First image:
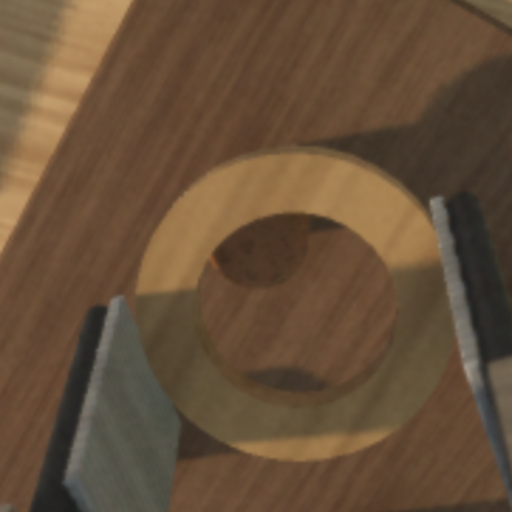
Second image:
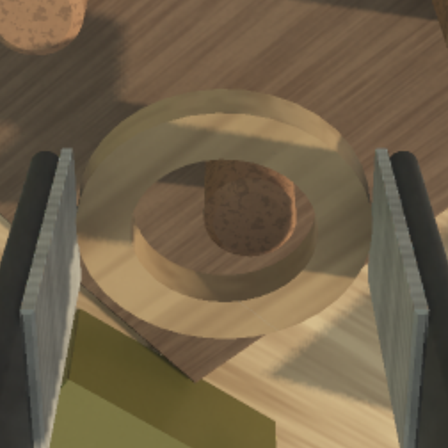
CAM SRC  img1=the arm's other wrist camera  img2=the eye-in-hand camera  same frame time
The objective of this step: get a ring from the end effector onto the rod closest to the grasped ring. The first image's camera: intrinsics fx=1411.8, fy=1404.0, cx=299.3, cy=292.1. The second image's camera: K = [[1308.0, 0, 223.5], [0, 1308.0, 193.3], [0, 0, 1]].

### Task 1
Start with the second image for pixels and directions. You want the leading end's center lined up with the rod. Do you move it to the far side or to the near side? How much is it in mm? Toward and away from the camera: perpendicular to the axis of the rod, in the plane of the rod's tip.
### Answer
Far side, 6.3 mm
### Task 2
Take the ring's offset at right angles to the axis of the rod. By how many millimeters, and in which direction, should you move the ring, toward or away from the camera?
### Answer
6.3 mm away from the camera
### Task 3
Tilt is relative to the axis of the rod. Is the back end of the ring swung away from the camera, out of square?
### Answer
Yes
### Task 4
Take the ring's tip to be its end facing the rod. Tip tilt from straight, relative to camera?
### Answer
7° toward the camera.
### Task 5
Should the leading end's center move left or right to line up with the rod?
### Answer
Right
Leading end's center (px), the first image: (298, 299)
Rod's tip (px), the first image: (256, 245)
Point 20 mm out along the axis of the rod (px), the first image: (246, 310)
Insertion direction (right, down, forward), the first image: [0.02, -0.39, 0.92]
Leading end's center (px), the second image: (224, 207)
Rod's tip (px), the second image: (250, 223)
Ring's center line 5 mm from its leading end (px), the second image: (224, 232)
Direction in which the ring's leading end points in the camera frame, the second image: [0.00, -0.63, 0.78]
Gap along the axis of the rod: 5.7 mm
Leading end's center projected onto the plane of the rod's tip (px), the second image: (224, 184)
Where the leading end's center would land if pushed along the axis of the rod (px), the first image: (299, 281)
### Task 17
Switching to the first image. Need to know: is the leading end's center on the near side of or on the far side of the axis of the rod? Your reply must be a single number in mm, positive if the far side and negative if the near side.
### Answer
4.2
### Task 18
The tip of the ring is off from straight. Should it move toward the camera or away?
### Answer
toward
